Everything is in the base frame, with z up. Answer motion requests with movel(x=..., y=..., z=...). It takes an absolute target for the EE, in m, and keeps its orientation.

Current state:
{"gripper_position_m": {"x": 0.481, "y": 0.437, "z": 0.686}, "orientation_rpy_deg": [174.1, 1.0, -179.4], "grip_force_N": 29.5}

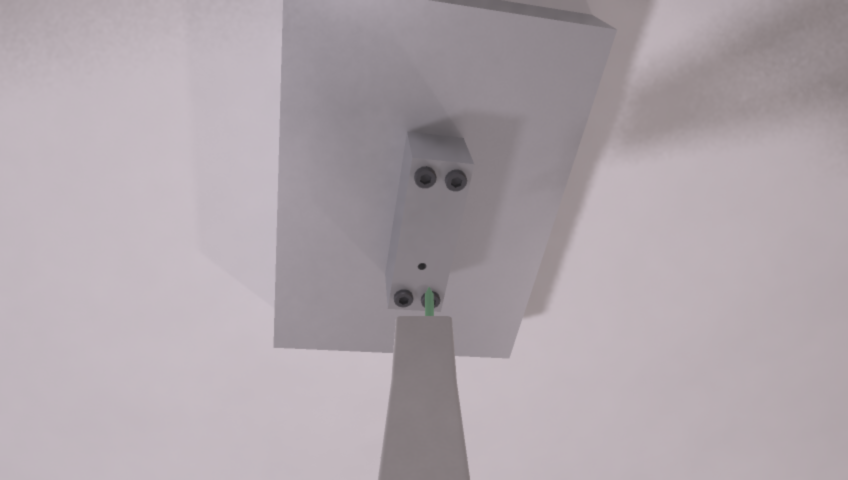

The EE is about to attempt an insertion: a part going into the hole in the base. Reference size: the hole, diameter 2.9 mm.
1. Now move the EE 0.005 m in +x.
movel(x=0.486, y=0.437, z=0.686)

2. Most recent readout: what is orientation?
[174.1, 1.0, -179.4]
